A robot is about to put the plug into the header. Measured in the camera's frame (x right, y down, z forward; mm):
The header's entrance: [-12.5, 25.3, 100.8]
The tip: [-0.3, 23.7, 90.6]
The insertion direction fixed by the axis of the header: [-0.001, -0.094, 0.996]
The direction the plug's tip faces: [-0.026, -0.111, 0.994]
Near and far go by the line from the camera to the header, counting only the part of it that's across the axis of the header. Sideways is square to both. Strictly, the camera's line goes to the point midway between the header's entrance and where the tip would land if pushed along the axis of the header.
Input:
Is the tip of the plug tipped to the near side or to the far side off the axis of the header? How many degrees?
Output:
1 degree to the near side
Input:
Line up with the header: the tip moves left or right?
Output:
left
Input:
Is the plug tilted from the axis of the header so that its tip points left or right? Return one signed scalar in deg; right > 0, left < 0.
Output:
-2
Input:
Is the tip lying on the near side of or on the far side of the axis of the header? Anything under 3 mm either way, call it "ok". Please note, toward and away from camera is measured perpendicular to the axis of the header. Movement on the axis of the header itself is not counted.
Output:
near side
